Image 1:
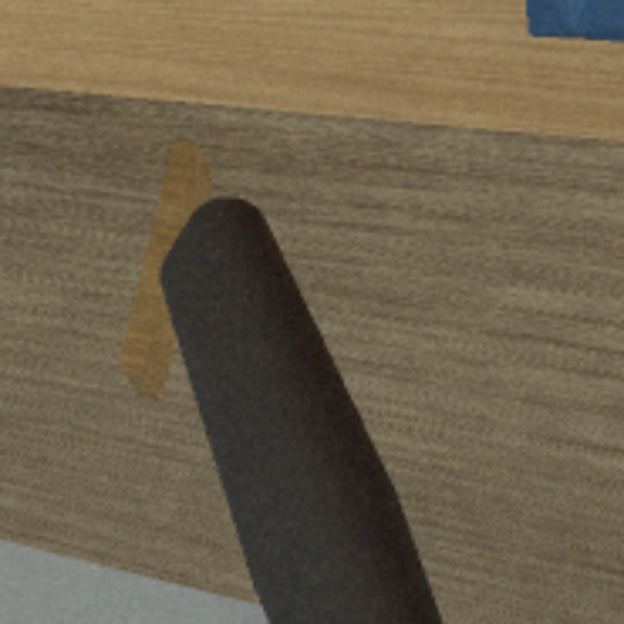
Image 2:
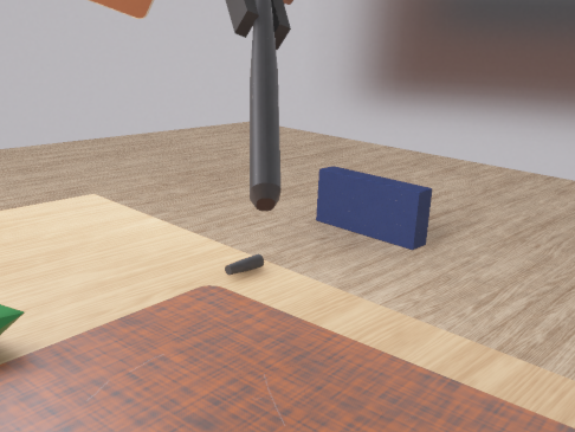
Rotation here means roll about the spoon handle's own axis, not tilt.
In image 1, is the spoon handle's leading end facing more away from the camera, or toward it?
Away
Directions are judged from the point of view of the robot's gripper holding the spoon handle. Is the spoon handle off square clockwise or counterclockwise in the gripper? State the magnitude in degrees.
Clockwise, 27°
